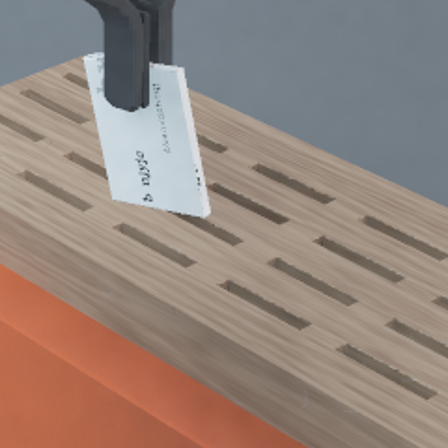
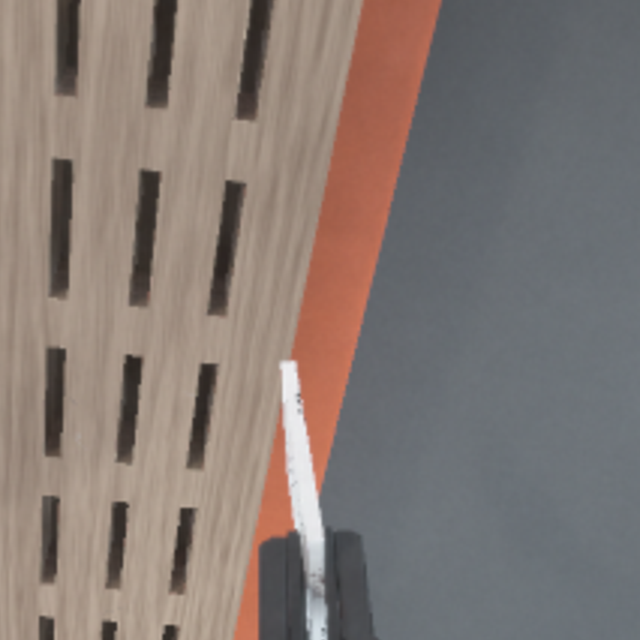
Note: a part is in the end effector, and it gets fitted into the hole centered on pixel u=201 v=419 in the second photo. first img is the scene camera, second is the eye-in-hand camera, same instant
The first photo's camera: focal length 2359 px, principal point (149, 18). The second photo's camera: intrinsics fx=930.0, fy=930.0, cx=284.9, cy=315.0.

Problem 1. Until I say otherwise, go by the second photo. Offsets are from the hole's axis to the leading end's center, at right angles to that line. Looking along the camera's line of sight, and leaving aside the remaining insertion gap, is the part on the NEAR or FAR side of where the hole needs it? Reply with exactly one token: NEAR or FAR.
NEAR
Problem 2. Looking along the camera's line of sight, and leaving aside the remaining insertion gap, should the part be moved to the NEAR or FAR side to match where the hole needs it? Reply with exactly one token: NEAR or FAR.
FAR
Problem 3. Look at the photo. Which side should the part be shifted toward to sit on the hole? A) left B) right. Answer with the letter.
A
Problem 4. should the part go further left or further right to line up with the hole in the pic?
further left
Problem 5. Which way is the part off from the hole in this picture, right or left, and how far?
Right, 14.9 mm
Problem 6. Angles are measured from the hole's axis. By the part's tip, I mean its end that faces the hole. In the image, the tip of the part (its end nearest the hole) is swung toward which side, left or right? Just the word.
left
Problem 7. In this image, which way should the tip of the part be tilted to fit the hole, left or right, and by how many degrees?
Right, 4 degrees
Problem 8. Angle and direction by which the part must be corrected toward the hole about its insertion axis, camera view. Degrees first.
12° clockwise
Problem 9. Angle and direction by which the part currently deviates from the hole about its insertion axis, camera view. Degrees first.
12° counterclockwise
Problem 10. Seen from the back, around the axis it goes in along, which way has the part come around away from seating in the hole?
Counterclockwise
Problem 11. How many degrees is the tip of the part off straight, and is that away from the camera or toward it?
7°, toward the camera
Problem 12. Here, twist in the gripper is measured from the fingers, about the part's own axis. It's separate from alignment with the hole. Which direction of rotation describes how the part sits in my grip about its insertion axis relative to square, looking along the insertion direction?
Clockwise
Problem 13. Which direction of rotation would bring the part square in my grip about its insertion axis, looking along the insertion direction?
Counterclockwise
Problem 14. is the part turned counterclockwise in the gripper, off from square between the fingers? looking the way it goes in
no
